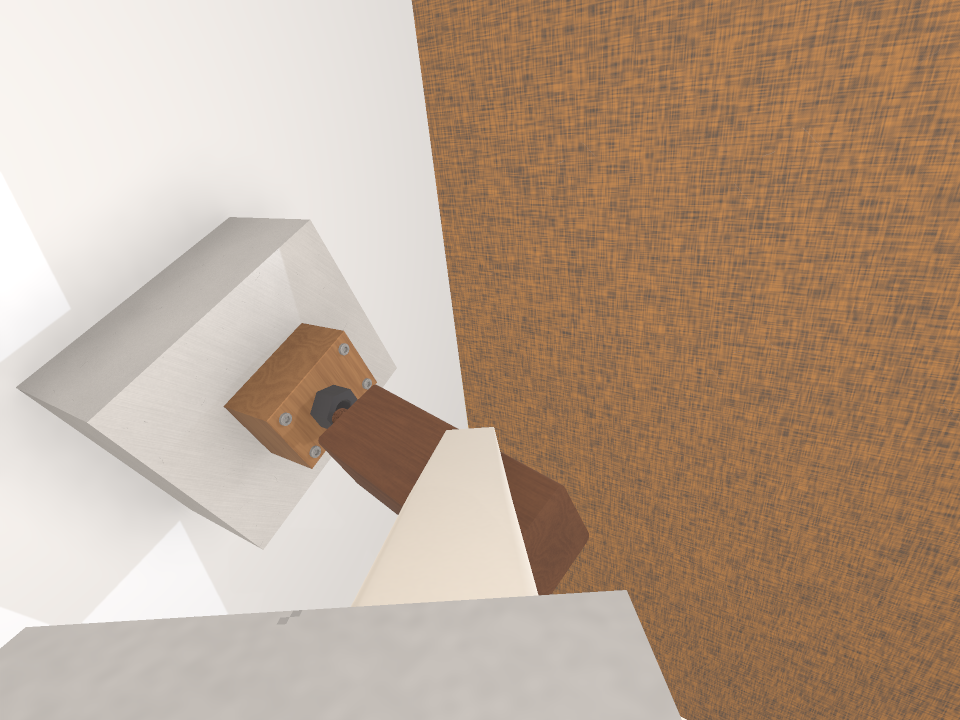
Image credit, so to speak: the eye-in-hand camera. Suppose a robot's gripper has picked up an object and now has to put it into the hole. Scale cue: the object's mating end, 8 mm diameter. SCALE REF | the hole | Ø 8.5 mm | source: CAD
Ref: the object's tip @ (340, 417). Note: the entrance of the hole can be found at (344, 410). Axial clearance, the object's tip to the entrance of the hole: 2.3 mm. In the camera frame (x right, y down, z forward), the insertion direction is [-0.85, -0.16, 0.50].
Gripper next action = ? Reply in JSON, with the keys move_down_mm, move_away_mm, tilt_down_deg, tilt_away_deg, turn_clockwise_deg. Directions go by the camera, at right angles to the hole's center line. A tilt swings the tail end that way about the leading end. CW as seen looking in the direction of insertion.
{"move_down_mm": -2.9, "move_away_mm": 3.0, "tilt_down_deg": -9, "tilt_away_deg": 14, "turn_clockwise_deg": 0}
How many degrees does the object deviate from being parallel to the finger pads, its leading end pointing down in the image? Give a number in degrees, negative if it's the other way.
-6
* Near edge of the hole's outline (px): (336, 408)
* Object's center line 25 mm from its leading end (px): (372, 438)
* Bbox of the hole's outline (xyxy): [336, 400, 351, 420]
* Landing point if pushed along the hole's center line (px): (336, 416)
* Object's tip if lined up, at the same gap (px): (348, 411)
